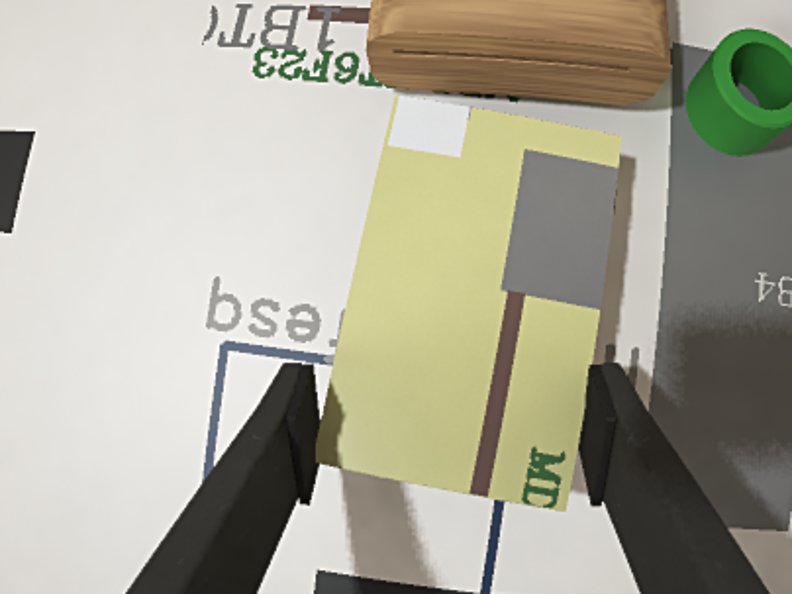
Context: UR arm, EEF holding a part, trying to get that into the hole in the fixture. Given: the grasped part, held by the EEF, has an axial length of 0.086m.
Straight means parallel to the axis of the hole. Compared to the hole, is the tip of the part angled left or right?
Right.
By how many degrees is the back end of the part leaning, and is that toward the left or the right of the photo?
7°, toward the left.
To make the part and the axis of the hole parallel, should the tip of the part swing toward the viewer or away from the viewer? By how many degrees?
6° toward
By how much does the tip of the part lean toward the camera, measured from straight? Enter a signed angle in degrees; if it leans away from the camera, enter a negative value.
-6°
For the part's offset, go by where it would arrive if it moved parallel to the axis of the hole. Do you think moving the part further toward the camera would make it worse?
No
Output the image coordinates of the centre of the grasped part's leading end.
x=508, y=114
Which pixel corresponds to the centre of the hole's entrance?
x=512, y=58
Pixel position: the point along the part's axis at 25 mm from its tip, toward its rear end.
x=491, y=212
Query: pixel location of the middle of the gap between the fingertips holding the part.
x=451, y=408
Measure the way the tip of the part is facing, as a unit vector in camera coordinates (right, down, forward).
[0.20, -0.96, 0.18]
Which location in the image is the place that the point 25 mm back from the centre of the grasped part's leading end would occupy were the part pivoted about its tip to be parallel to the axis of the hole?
x=504, y=217
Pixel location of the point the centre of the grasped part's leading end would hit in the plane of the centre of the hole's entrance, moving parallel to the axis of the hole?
x=510, y=69
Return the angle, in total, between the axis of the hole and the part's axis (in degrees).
9
